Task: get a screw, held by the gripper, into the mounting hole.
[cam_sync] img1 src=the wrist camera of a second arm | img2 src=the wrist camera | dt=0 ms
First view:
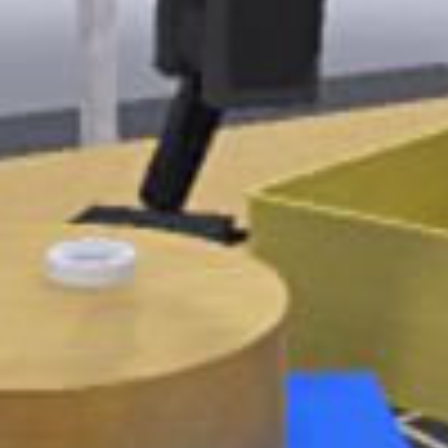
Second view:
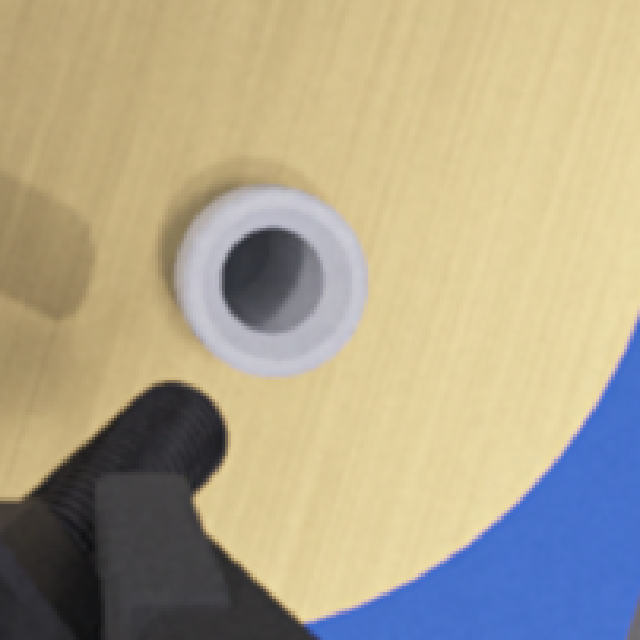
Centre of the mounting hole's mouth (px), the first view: [91, 252]
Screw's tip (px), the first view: [160, 200]
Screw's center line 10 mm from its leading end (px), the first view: [180, 153]
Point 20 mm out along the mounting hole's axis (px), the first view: [88, 132]
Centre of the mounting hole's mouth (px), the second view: [277, 283]
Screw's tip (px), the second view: [179, 431]
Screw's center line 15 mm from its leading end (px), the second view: [100, 510]
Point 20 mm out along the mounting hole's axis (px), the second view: [345, 331]
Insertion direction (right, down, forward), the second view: [-0.09, 0.02, 1.00]
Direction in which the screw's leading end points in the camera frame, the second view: [0.43, -0.11, 0.89]
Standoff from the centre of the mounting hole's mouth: 10 mm
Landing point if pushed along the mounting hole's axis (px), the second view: [155, 399]
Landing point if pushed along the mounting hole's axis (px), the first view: [161, 262]
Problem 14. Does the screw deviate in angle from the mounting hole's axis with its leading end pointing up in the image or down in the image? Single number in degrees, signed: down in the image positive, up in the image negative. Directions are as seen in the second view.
-7.7
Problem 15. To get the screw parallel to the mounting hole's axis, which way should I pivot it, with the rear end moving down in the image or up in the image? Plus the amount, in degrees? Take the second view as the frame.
7.7° up
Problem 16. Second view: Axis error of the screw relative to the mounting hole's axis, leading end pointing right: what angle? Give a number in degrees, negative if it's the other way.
30.4
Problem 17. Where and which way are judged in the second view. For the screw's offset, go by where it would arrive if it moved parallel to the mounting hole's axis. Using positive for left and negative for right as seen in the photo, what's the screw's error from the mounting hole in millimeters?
+10 mm
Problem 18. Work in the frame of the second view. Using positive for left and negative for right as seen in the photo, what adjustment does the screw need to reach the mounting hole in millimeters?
-10 mm
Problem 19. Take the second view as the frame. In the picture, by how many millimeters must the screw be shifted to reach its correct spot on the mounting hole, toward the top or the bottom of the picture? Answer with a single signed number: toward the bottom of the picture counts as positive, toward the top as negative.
-9 mm
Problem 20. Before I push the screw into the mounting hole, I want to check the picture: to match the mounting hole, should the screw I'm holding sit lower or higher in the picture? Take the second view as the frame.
higher
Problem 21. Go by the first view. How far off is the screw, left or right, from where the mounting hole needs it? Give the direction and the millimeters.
11 mm right
